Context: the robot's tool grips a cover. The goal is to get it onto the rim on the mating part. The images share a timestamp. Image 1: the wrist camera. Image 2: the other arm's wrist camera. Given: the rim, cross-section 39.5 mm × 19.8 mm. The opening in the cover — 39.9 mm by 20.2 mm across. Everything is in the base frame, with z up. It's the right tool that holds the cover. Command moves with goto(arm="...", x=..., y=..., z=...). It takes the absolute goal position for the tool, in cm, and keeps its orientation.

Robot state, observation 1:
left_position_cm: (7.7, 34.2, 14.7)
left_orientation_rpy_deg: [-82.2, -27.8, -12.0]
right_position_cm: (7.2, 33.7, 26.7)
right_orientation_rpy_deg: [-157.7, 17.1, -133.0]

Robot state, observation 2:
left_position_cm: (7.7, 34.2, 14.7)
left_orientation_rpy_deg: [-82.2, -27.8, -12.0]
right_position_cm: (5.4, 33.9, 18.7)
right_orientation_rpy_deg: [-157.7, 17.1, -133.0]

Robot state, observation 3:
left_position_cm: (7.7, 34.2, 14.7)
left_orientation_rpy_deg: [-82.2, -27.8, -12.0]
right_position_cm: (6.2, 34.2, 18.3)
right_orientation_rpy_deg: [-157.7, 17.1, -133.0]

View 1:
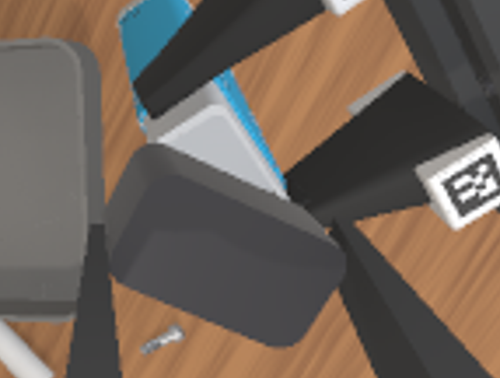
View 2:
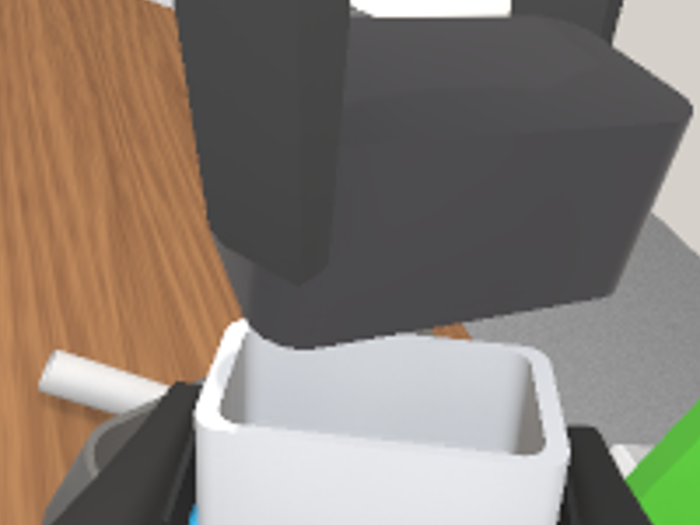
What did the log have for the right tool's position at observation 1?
(7.2, 33.7, 26.7)

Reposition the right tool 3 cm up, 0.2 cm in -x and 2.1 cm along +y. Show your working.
Now at (6.2, 34.2, 18.3)
Move by (-0.2, 2.1, 3.0)
x: 6.2 - 0.2 = 6.0
y: 34.2 + 2.1 = 36.3
z: 18.3 + 3.0 = 21.3
Final answer: goto(arm="right", x=6.0, y=36.3, z=21.3)

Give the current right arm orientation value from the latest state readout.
[-157.7, 17.1, -133.0]
